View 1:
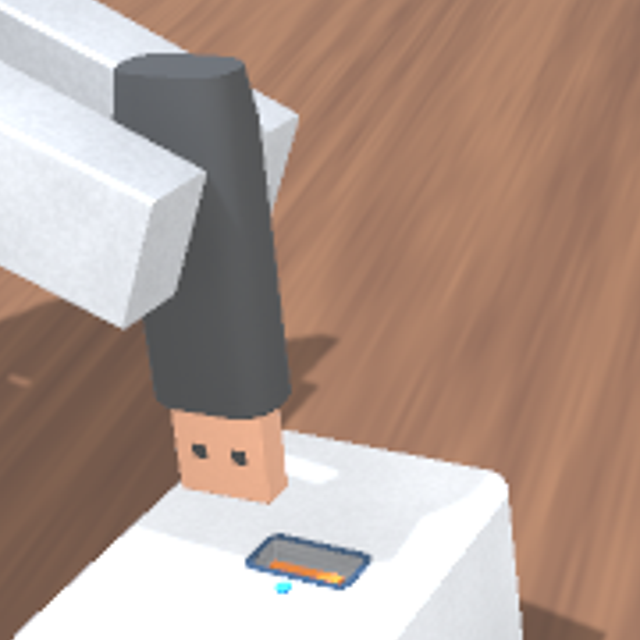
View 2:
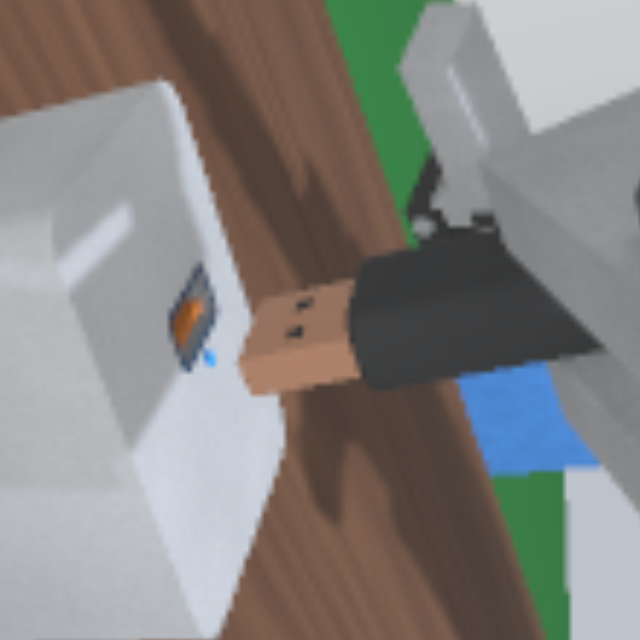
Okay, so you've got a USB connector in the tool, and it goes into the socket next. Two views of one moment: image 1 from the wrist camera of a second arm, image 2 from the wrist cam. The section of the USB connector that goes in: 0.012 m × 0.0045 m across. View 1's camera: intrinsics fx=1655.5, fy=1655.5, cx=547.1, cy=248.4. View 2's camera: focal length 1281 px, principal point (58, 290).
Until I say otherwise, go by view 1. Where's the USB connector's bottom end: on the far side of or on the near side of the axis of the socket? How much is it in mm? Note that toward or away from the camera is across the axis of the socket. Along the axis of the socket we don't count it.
4.8 mm to the far side

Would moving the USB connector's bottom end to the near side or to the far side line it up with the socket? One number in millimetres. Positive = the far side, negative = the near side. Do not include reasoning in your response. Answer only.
-4.8

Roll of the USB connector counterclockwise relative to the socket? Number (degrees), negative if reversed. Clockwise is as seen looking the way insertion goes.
3

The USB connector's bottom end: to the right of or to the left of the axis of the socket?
Left

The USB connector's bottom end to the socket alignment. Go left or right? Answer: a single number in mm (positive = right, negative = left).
6.8

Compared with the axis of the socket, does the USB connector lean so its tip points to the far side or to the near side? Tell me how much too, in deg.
3° to the near side

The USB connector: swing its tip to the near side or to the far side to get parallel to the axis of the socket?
Far side

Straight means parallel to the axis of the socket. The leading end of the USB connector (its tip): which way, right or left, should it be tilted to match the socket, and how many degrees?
Right, 3°
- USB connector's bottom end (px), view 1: (235, 487)
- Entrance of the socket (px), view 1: (308, 561)
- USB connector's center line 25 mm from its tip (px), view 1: (209, 294)
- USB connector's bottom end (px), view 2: (255, 347)
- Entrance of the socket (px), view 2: (193, 316)
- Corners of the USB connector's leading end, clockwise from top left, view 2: (259, 299), (274, 334), (251, 398), (234, 362)
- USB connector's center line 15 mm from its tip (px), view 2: (398, 317)
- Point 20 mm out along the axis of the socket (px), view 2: (371, 289)
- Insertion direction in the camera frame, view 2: [-0.88, 0.15, 0.46]
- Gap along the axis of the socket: 9.0 mm
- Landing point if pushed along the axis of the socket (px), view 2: (175, 358)
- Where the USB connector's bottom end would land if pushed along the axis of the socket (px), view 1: (247, 550)

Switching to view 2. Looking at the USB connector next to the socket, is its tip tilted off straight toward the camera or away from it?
Its tip is tilted off away from the camera.

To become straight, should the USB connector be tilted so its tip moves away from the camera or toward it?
It should be tilted so its tip moves toward the camera.

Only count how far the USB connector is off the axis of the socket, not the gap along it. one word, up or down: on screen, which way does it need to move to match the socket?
up

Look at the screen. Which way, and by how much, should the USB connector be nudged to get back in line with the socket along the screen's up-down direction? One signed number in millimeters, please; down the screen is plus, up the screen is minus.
-4.2 mm
